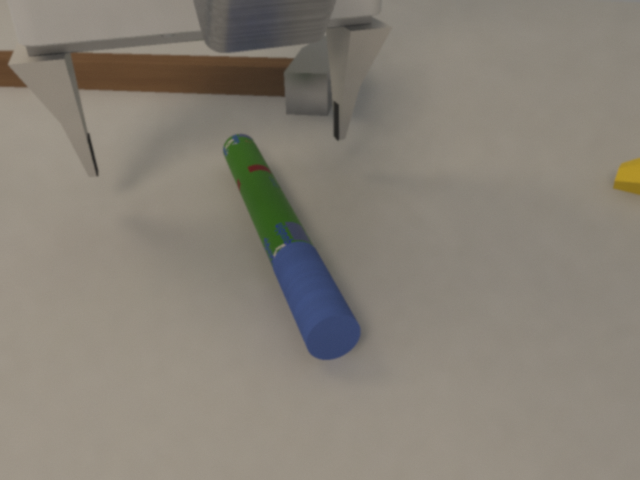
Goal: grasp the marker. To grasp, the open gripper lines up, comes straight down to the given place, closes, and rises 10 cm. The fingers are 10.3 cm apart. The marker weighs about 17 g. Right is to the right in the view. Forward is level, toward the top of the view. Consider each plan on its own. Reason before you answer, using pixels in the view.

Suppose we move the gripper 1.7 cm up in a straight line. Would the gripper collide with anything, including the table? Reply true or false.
Path of the gripper's tip: (223, 155) to (219, 117)
Height above the table: 1.6 cm to 3.3 cm
Nothing is in the way.
Answer: false

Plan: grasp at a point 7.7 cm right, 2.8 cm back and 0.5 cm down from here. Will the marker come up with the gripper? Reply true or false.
Open fingertips: (282, 215) and (520, 172)
Their height above the table: 1.1 cm
Way in: a finger hits the marker at (277, 208).
Answer: false

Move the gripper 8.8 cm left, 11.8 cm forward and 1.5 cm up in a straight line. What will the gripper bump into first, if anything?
Path of the gripper's tip: (223, 155) to (99, 53)
Height above the table: 1.6 cm to 3.1 cm
Nothing is in the way.
Answer: Nothing

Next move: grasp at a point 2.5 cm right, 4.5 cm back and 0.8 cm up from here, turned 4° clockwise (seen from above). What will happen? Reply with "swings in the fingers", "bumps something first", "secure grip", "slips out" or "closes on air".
Open fingertips: (125, 204) and (407, 167)
Their height above the table: 2.4 cm
Way in: clear.
Between the pads: nothing. They close 0.8 cm short of it.
Answer: closes on air
